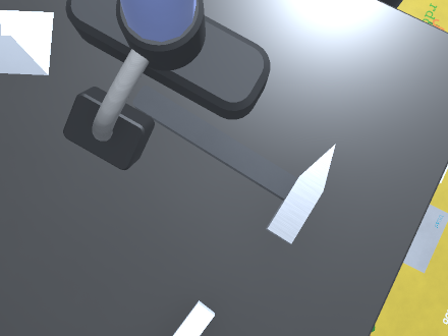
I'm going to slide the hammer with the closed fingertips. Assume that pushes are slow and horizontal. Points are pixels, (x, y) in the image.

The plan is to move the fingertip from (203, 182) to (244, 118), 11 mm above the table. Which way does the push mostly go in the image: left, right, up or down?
up

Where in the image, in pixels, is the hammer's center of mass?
(291, 193)

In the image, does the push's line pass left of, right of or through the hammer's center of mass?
Left of it

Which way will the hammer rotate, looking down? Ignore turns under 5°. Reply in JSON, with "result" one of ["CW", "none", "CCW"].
{"result": "CW"}
